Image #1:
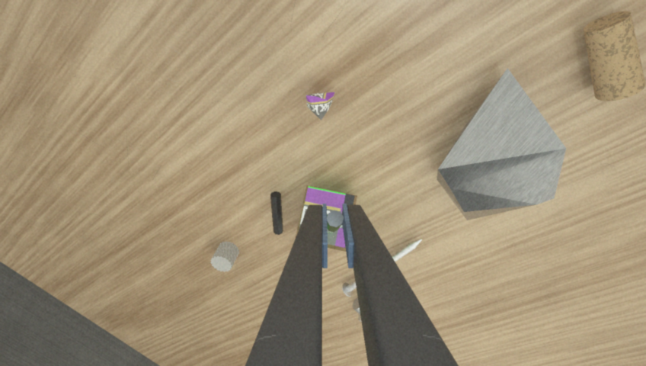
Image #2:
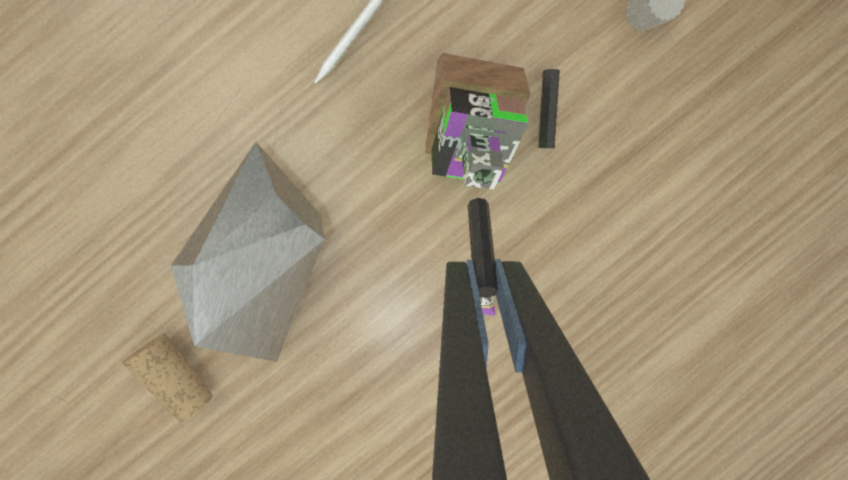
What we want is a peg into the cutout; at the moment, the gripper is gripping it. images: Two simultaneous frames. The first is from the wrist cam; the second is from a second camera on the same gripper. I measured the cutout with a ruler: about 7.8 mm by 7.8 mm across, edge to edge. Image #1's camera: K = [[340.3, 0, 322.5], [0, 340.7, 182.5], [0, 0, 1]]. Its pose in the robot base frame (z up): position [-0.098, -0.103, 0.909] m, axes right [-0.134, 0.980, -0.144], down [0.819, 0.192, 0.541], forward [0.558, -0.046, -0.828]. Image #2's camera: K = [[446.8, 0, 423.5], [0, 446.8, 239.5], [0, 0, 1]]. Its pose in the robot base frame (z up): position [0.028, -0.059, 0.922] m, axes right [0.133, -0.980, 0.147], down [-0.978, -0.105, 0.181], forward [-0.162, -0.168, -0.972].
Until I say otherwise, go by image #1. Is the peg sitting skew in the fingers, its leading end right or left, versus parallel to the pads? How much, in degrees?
0.0°
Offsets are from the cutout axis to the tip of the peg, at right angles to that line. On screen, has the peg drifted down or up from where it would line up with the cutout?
Down
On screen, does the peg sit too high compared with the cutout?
No
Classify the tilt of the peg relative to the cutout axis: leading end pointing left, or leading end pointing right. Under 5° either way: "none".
none
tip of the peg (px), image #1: [332, 225]
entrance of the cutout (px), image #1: [325, 220]
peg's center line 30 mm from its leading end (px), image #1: [334, 219]
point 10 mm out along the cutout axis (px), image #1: [325, 219]
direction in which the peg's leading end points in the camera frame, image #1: [0.00, 0.20, 0.98]
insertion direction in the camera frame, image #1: [0.01, 0.17, 0.99]
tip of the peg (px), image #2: [478, 204]
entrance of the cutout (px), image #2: [483, 176]
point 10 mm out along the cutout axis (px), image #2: [486, 196]
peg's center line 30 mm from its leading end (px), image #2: [485, 281]
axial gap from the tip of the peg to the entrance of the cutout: 16 mm
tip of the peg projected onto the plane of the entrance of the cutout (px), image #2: [474, 170]
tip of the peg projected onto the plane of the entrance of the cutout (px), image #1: [332, 226]
